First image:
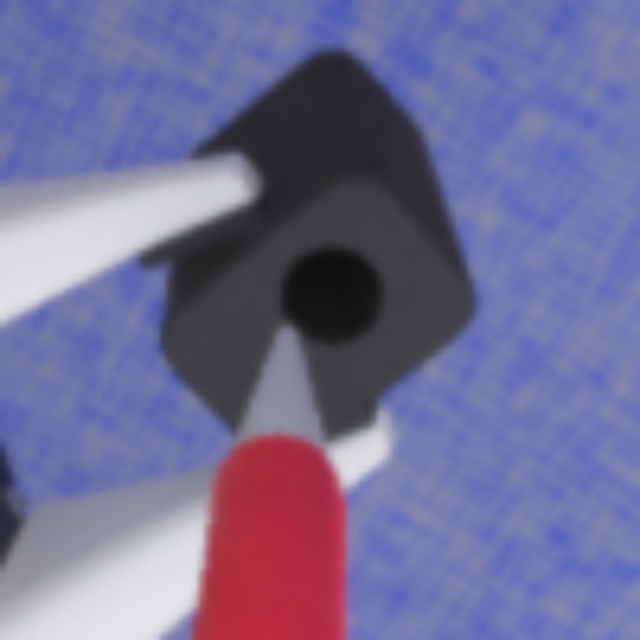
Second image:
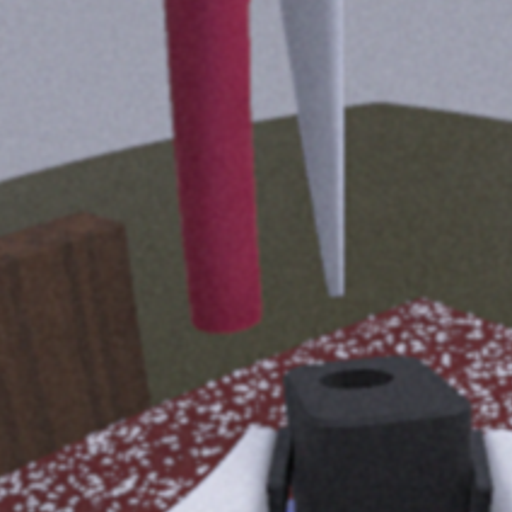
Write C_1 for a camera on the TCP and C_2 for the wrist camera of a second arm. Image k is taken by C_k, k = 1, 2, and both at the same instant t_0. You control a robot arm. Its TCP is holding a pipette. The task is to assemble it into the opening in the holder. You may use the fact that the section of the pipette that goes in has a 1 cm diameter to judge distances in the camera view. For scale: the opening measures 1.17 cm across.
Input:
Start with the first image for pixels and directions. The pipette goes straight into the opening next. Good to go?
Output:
No. Swing the pipette's tail end 2.1° to the far side, pivoting on its tip. Move the pipette 5 mm right. Then guide it straight in.
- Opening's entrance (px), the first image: (332, 295)
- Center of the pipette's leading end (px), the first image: (287, 335)
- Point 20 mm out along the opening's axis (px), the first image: (338, 350)
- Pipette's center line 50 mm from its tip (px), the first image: (277, 492)
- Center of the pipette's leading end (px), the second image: (336, 294)
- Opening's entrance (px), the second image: (356, 378)
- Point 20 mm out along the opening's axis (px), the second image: (350, 248)
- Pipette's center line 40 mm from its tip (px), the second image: (312, 16)
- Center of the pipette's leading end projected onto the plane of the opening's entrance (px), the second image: (341, 387)
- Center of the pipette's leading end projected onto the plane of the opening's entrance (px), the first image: (285, 297)

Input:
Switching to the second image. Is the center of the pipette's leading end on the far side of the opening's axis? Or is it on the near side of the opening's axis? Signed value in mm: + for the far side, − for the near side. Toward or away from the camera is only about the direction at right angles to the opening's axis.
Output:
-5

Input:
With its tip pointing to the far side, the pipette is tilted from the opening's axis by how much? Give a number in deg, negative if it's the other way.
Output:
0.4
